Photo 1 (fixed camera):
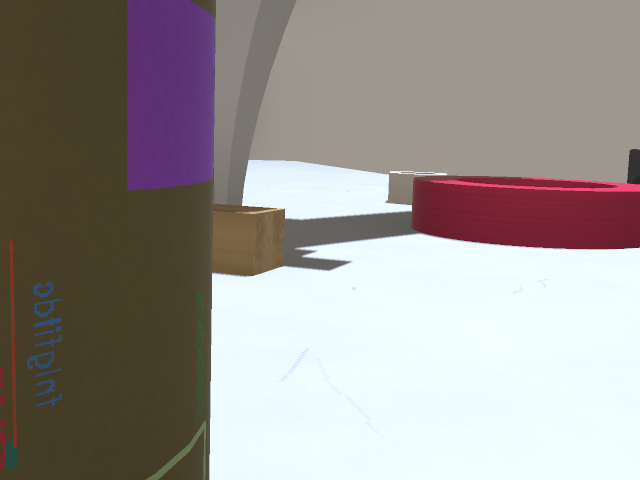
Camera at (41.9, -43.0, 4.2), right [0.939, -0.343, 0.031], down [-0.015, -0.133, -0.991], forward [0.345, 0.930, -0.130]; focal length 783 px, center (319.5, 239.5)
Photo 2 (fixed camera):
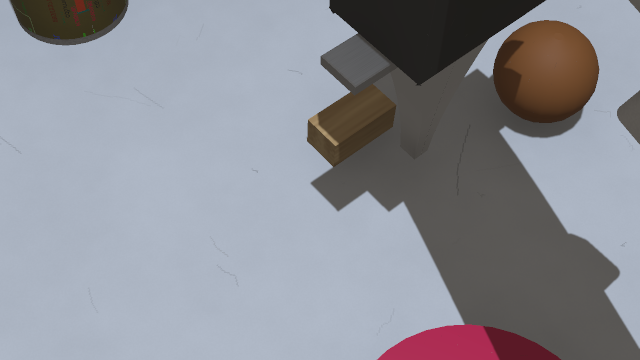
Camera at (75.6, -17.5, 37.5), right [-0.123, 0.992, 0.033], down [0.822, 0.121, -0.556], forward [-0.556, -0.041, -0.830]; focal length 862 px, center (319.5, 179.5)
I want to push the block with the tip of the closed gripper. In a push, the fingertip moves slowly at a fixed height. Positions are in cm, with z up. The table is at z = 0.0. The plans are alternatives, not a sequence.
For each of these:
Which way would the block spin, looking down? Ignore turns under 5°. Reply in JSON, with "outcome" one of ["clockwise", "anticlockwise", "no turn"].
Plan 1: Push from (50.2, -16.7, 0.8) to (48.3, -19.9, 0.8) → {"outcome": "clockwise"}
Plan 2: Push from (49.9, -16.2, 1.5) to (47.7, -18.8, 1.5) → {"outcome": "clockwise"}
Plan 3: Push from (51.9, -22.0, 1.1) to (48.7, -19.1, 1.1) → {"outcome": "no turn"}
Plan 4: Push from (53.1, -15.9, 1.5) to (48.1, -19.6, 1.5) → {"outcome": "clockwise"}
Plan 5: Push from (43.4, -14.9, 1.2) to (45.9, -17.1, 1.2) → {"outcome": "no turn"}
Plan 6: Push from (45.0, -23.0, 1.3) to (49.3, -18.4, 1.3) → {"outcome": "anticlockwise"}
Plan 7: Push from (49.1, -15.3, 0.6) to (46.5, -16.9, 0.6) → {"outcome": "anticlockwise"}
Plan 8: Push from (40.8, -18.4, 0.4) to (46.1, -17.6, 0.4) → {"outcome": "clockwise"}
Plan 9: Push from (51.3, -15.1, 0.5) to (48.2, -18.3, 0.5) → {"outcome": "clockwise"}
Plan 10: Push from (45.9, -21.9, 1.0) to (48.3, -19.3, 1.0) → {"outcome": "anticlockwise"}
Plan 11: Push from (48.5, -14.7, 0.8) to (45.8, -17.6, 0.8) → {"outcome": "anticlockwise"}
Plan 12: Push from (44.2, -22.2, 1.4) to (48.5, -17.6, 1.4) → {"outcome": "anticlockwise"}
